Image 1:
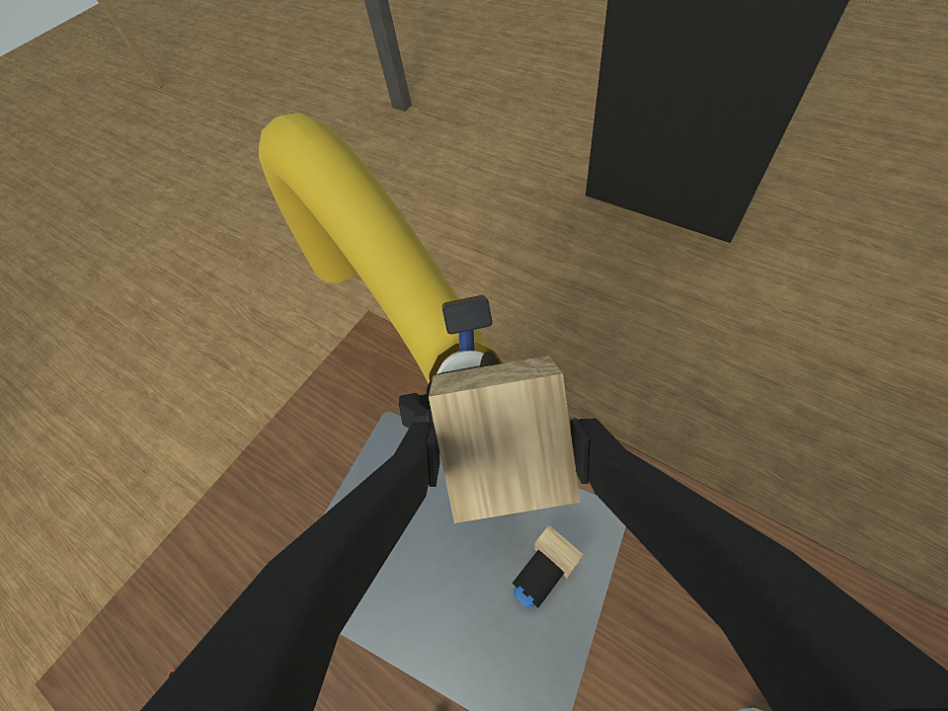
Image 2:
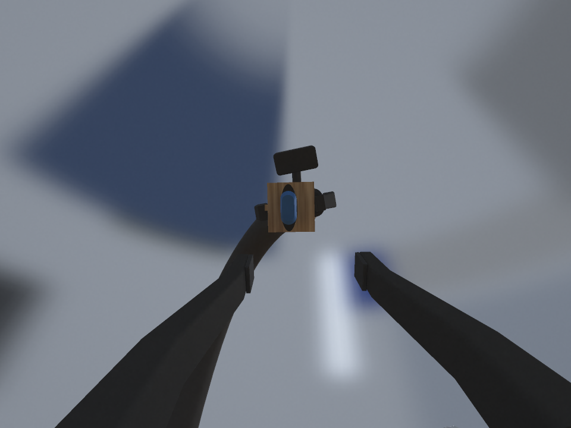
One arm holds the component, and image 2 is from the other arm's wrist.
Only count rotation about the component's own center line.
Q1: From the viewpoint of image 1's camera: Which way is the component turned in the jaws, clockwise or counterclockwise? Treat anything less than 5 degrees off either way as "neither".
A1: Counterclockwise

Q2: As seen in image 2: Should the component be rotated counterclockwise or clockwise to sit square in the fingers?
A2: Counterclockwise

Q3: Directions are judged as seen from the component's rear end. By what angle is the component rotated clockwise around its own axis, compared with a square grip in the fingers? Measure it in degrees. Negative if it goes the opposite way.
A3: -9
